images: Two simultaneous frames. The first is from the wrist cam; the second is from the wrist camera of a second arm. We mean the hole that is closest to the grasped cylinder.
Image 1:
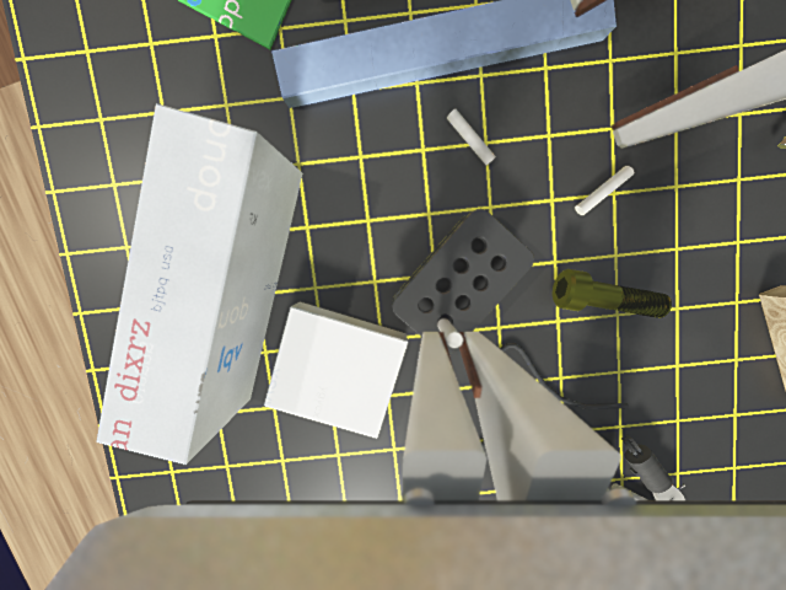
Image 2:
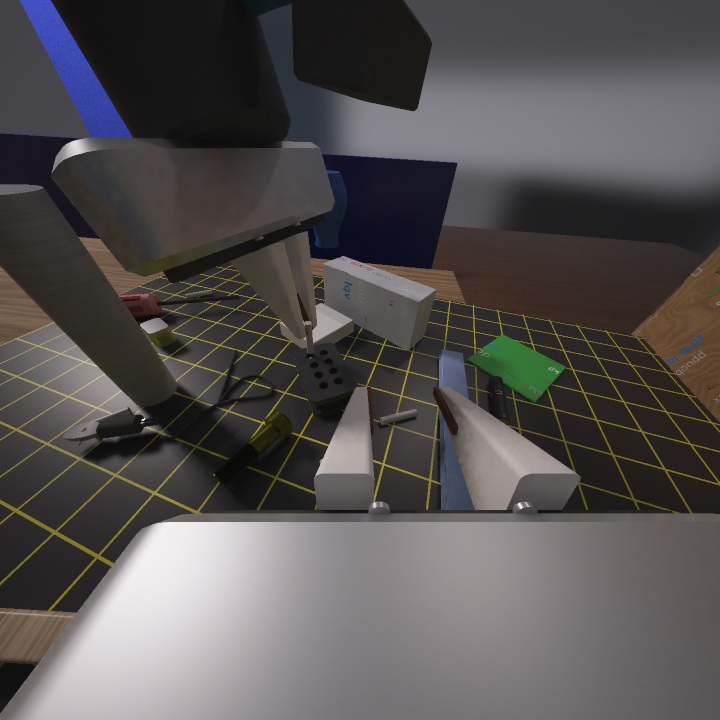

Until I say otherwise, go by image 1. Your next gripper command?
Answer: Move the grasped cylinder 1.3 mm right and 0.7 mm up in the image. Then guide it straight in.
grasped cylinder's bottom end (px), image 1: (443, 324)
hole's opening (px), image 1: (445, 321)
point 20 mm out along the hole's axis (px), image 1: (454, 332)
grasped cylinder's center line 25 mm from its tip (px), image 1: (453, 338)
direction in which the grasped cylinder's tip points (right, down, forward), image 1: [0.02, -0.10, 0.99]
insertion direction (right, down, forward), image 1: [0.00, -0.12, 0.99]
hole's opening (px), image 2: (310, 356)
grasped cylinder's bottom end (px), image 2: (310, 351)
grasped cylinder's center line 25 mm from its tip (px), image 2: (308, 326)
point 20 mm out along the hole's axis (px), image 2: (308, 336)
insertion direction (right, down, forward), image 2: [-0.04, 0.74, 0.68]
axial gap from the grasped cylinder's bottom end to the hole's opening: 3.2 mm
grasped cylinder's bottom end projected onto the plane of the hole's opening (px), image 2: (310, 354)
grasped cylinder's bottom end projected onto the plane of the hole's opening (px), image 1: (442, 323)
